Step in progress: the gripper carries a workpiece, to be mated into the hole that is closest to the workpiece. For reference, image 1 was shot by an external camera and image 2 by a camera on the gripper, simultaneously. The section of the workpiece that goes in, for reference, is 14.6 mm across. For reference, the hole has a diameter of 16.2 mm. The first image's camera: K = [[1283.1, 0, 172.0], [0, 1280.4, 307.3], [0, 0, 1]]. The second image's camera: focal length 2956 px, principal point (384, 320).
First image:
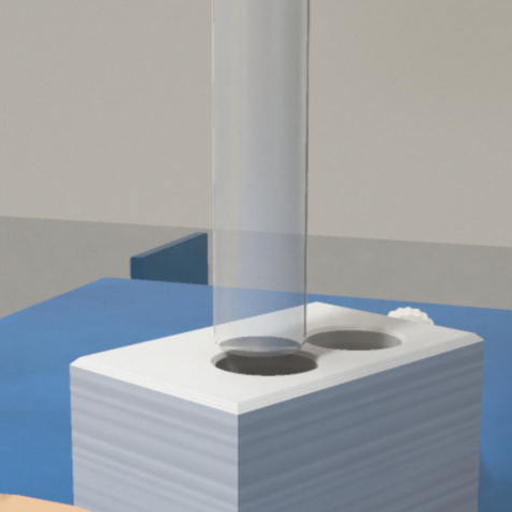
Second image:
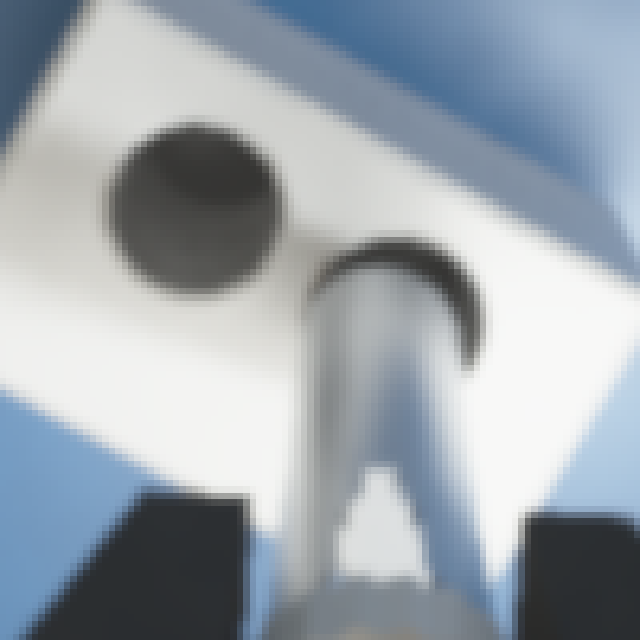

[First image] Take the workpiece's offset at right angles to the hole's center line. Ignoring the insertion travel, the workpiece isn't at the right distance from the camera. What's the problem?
It's too far from the camera.
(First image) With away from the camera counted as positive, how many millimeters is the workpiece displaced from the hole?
2.0 mm
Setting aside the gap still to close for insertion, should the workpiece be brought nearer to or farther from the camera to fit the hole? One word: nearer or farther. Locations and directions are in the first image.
nearer
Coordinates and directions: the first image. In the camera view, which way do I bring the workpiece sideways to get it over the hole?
To the right
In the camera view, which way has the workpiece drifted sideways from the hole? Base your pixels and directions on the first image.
To the left
